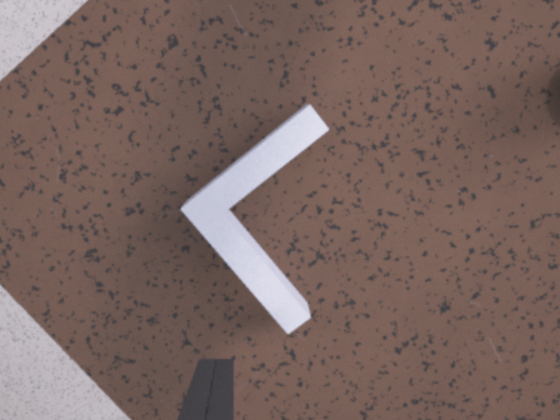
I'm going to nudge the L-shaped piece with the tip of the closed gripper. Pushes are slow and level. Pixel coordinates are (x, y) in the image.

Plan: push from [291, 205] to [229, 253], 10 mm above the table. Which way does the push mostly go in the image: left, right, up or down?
left

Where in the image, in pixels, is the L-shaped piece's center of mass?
[255, 216]

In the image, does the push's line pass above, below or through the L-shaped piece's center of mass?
Below it

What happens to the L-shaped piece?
It slides, and turns clockwise by about 5° (seen from above).
